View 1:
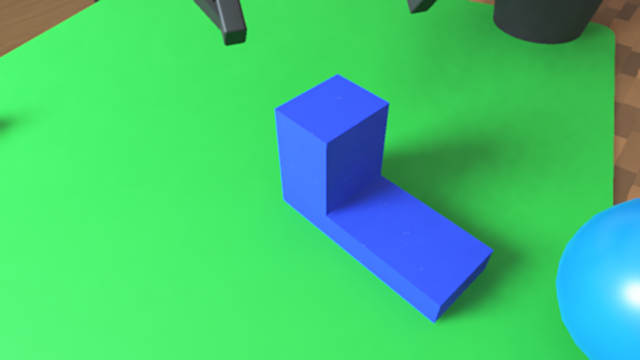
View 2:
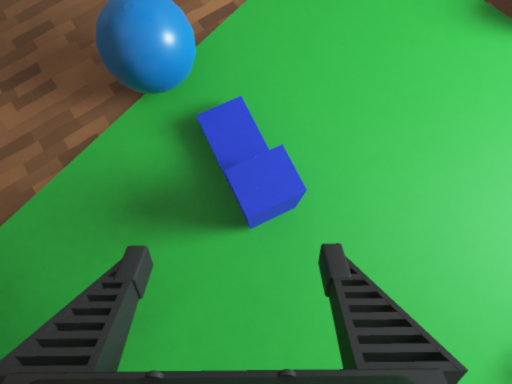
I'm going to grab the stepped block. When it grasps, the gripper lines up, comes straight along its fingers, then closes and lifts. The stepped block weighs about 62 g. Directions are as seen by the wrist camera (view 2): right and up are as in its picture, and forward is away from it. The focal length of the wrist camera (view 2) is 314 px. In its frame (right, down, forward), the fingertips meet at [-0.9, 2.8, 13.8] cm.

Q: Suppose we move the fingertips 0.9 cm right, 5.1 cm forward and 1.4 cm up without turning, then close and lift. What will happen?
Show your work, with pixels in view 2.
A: Open fingertips: [194, 214] and [317, 213]
Their height above the table: 1.8 cm
Way in: clear.
The fingers overlap it by 1.4 cm from their tips.
They meet a corner or a slope.
That's too steep for friction to hold.
Answer: It slips out as the fingers close.

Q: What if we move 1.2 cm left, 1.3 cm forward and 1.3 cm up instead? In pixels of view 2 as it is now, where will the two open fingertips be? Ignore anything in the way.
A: [135, 223] and [288, 221]

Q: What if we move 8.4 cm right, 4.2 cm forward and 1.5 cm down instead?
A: [322, 267] and [451, 265]
